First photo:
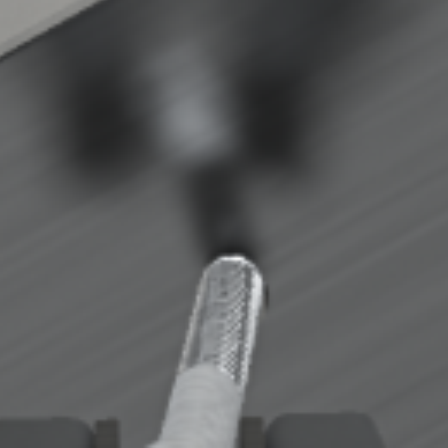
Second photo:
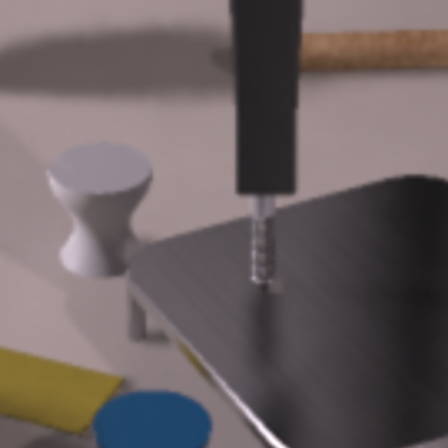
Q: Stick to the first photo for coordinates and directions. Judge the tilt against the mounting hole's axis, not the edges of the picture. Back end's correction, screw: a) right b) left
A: a

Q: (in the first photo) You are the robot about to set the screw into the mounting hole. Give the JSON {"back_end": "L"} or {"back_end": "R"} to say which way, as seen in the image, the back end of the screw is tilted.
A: {"back_end": "L"}

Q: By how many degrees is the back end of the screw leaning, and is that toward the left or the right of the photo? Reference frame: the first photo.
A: 7°, toward the left.

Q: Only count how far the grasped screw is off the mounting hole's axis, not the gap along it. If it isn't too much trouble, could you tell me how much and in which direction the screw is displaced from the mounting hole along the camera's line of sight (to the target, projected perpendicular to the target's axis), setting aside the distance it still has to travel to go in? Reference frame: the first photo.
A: 3 mm toward the camera

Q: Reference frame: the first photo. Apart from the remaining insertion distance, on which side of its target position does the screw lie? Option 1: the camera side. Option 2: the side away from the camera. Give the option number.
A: 1
